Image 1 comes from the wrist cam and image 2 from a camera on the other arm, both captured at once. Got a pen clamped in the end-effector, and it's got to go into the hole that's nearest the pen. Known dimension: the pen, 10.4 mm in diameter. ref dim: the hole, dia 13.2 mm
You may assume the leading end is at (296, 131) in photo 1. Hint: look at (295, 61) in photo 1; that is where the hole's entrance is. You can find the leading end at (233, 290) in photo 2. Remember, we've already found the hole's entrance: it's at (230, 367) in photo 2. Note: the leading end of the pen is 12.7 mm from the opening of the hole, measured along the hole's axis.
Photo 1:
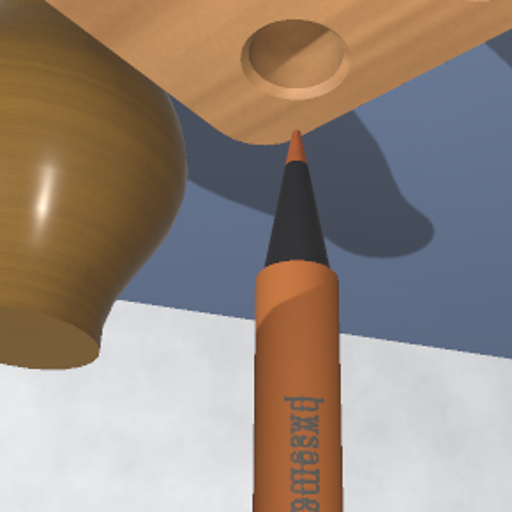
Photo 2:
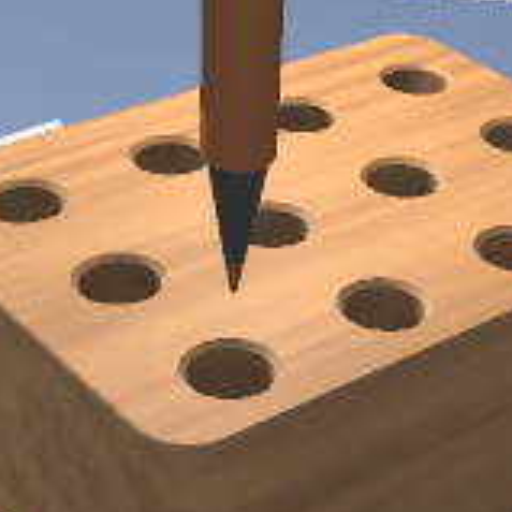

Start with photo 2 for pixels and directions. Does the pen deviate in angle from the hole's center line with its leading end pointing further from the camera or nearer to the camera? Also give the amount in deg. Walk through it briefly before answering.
Leading end at (233, 290)
30 mm back along its center line: (239, 101)
If it were straight, that would be at (236, 99)
The difference has a component of 2.3 px nearer to the camera
At about 3.37 px/mm, that's 2.3 / 3.37 = 0.7 mm
Its rear end leans asin(0.7 / 30) = 1° that way, so its leading end points further from the camera
=> 1° further

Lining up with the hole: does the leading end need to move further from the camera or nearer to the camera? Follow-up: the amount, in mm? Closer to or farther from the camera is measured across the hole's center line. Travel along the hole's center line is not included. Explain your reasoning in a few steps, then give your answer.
Photo 2: leading end at (233, 290), hole at (230, 367)
Photo 1: leading end at (296, 131), hole at (295, 61)
Let g be the gap along the axis, d the offset away from photo 2's camera, and s the offset to the right in photo 2
s ≈ 0.3 mm
In photo 2 it looks 11.0 mm out along the axis: 0.81 g + 0.58 d = 11.0
In photo 1 it looks 8.7 mm out along the axis: 0.74 g - 0.67 d - 0.04 s = 8.7
Solving: g = 12.8 mm, d = 1.1 mm
=> 1.1 mm nearer
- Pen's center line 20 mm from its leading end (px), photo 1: (297, 264)
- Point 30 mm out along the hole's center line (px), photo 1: (292, 248)
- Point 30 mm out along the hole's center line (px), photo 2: (232, 188)
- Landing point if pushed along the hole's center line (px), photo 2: (232, 363)
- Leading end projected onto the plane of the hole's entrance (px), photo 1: (297, 56)

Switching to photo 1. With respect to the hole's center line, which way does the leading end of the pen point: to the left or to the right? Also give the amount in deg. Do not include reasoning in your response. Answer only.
1° left
